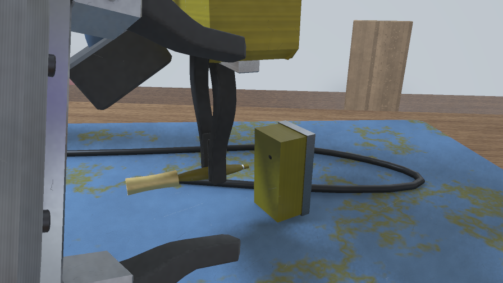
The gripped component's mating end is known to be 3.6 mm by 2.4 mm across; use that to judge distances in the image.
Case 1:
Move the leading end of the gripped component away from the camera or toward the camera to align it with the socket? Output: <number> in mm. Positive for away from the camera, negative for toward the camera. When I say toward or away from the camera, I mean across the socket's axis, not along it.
+2.1

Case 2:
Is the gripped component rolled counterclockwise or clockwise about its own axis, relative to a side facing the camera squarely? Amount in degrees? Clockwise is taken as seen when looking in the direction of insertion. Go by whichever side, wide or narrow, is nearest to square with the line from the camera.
Unclear from this view: probably between 48° clockwise and 41° counterclockwise. A closer look or another angle would help.

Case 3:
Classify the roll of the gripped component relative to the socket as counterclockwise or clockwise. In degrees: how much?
Can't tell exactly from this view: somewhere between 77° clockwise and 12° counterclockwise. A closer look or another angle would help.

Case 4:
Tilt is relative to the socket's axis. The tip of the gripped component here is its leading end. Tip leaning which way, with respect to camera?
Toward the camera.

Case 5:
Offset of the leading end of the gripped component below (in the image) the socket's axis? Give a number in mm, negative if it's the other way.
+2.4

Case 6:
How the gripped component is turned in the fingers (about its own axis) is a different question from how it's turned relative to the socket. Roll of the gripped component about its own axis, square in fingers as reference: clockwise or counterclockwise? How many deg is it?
Hard to tell from this view: somewhere between 65° clockwise and 24° counterclockwise. I'd look again from closer, or from another side.

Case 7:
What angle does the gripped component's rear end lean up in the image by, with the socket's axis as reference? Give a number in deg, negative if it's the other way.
+4

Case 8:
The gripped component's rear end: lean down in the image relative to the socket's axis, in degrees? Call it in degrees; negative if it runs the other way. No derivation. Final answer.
-4
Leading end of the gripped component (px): (248, 166)
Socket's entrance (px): (270, 157)
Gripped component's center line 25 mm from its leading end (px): (213, 172)
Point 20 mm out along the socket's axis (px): (246, 162)
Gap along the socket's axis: 20.3 mm
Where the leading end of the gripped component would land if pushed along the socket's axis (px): (272, 160)
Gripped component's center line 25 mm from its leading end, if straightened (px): (215, 174)
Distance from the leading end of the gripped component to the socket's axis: 3.2 mm
